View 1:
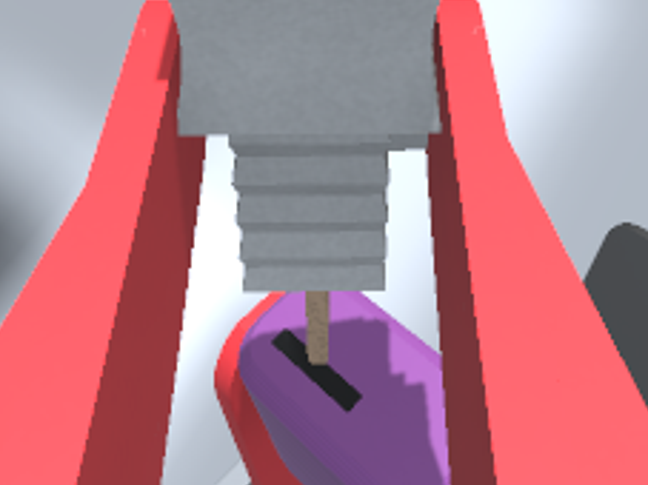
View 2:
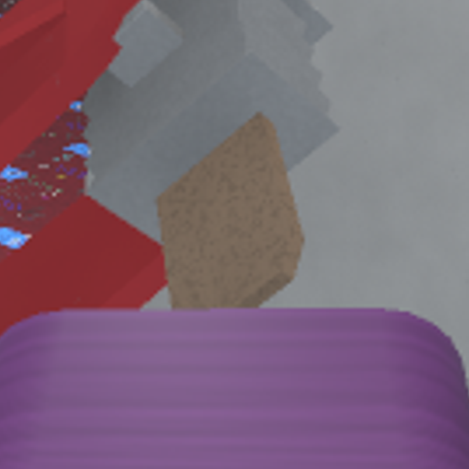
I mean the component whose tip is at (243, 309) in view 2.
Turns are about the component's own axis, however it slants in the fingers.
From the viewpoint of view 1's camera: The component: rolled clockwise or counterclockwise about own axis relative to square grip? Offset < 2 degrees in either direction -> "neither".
neither
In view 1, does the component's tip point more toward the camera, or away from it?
away
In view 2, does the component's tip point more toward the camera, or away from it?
toward
